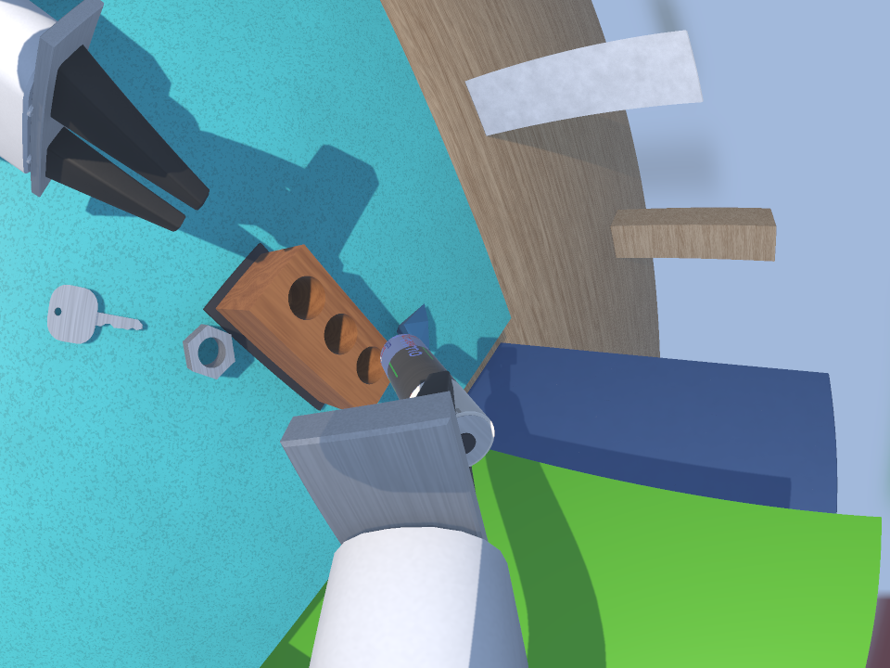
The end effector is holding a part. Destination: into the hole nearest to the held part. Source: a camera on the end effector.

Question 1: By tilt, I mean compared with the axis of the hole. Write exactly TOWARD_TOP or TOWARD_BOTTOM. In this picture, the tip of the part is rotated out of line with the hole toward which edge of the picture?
TOWARD_TOP
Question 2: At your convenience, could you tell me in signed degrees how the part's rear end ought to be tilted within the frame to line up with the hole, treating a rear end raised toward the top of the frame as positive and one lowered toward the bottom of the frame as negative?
+18.4°
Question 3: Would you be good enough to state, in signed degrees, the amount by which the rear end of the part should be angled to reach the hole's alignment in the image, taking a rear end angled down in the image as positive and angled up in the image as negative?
-18.4°
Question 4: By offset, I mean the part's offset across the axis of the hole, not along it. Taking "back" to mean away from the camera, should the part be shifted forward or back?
forward
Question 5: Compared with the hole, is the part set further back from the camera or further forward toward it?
Further back
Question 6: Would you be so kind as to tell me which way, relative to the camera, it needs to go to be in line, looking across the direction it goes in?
Toward the camera
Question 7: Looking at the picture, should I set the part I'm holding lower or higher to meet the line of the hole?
higher
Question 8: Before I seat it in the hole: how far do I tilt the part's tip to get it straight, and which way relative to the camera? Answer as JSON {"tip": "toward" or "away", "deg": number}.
{"tip": "toward", "deg": 27.4}
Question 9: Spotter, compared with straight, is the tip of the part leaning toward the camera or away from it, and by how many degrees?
Away from the camera, 27.4°
